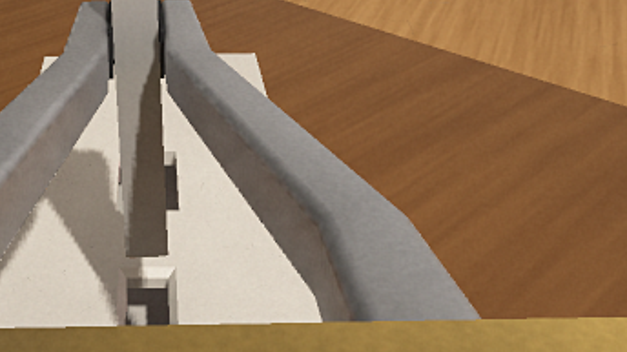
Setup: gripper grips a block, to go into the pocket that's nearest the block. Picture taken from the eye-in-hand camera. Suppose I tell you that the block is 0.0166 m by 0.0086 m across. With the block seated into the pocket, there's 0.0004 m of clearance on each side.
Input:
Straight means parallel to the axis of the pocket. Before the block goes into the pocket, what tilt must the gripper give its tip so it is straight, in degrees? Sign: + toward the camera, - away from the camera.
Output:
-2°
